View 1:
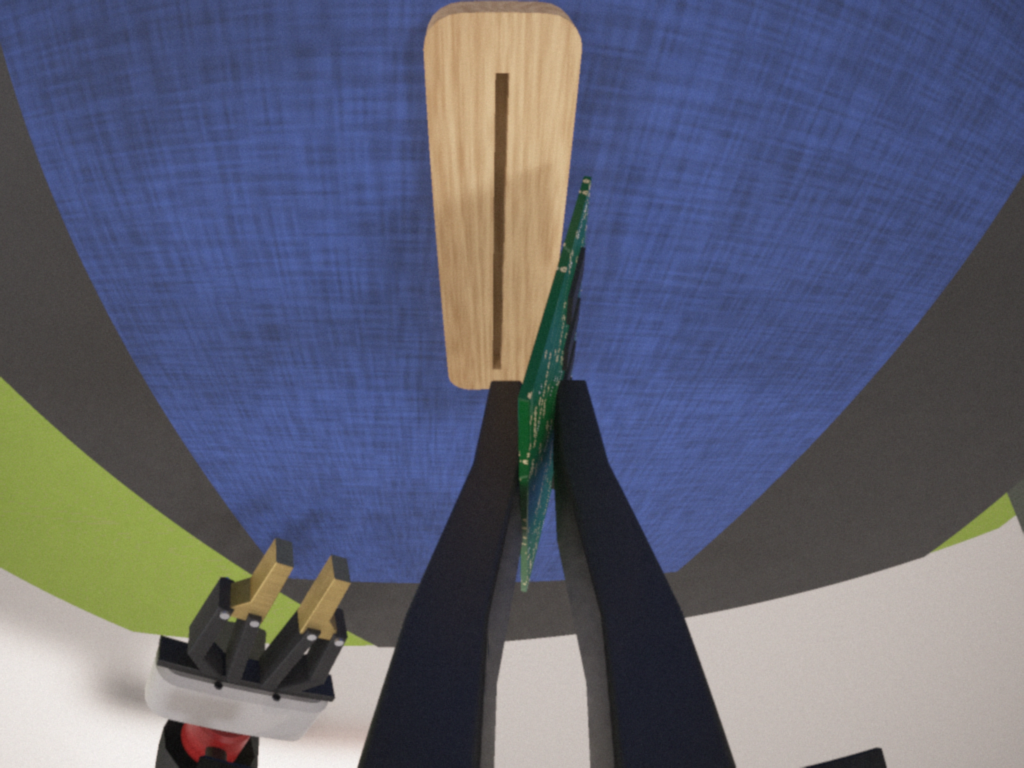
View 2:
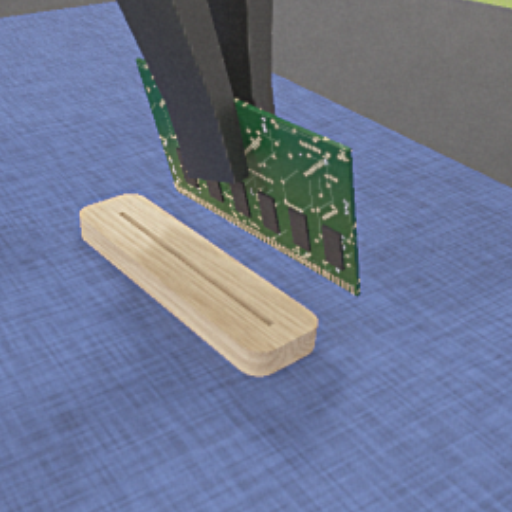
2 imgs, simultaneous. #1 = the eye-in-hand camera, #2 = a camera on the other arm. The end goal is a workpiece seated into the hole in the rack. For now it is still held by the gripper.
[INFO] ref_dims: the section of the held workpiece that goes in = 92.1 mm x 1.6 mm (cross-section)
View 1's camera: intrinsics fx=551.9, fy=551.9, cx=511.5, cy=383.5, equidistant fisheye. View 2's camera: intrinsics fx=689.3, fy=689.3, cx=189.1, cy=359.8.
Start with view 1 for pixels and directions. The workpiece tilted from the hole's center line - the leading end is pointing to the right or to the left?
right

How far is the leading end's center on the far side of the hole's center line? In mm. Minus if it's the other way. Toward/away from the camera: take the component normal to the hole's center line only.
20

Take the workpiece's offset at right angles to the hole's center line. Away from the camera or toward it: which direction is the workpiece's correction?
Toward the camera.

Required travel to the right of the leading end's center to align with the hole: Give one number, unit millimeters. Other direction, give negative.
-16

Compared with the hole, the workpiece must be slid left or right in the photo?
Left

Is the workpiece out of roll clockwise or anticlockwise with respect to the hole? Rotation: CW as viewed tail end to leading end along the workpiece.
anticlockwise
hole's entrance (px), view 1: (498, 251)
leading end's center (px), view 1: (574, 330)
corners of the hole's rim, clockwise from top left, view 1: (495, 78), (509, 78), (501, 366), (492, 367)
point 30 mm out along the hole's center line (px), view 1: (506, 341)
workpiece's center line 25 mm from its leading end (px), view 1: (555, 408)
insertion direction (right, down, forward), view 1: [-0.07, -0.80, 0.60]
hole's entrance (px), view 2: (188, 262)
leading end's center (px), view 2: (258, 237)
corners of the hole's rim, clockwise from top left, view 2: (119, 214), (125, 212), (273, 321), (266, 324)
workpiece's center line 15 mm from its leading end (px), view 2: (251, 204)
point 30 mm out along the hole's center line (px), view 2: (188, 187)
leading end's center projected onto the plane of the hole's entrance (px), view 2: (256, 265)
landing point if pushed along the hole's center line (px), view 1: (567, 297)
